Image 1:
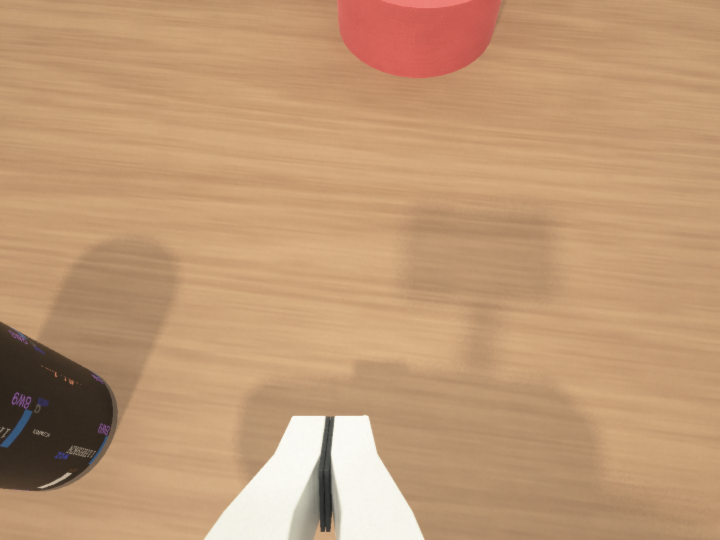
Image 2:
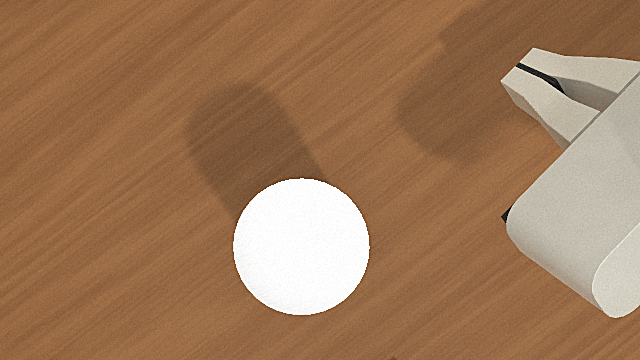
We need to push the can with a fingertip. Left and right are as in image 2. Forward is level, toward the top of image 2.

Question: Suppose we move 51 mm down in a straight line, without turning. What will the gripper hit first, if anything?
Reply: Nothing
